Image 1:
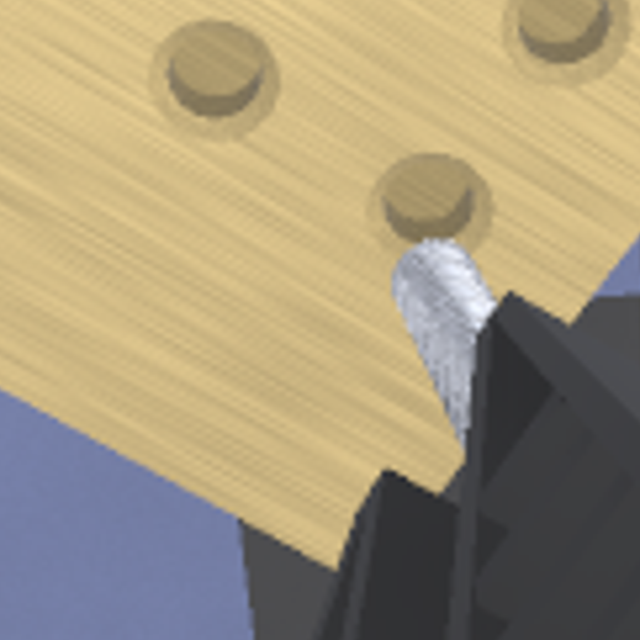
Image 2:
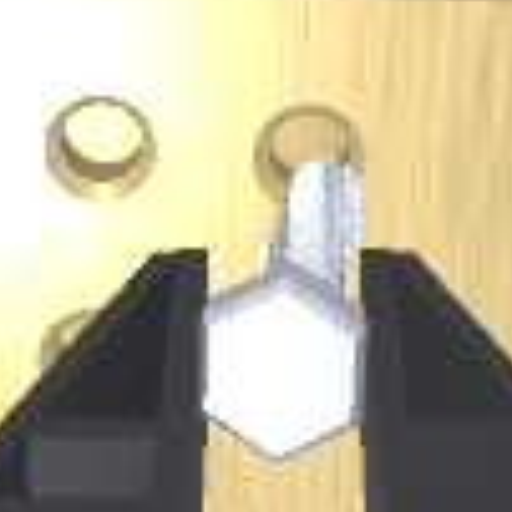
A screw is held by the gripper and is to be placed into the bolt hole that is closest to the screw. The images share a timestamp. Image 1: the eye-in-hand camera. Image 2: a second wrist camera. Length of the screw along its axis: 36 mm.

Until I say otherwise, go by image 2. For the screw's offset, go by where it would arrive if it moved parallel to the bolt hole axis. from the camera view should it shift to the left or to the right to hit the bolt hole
to the left

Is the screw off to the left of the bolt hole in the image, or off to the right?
It's off to the right.

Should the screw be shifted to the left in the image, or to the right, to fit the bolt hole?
It should be shifted to the left.

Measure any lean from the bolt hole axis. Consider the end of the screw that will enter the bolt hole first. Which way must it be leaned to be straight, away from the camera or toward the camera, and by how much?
Toward the camera, 7°

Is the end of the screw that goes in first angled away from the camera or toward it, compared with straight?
away

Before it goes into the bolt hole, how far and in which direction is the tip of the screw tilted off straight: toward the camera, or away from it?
7° away from the camera

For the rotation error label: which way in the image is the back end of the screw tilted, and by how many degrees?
Left, 5°

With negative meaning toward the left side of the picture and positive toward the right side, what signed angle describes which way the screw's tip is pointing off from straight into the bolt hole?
+5°

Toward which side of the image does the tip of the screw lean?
Right
